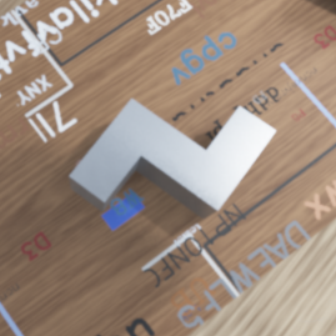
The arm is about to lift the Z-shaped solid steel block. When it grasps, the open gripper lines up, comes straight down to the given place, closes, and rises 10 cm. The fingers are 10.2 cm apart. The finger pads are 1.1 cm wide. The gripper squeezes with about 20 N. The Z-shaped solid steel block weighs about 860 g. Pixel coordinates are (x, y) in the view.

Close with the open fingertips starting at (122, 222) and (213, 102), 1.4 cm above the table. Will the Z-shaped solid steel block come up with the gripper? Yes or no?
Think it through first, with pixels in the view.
Way in: clear.
The fingers overlap it by 1.2 cm from their tips.
Width at the pads: 2.6 cm
Once gripped, the pads press on it head-on.
Weight: about 860 g
Center of mass: (168, 160), 0.0 cm horizontally from the middle of where it's gripped
The pads can hold that.
Answer: Yes
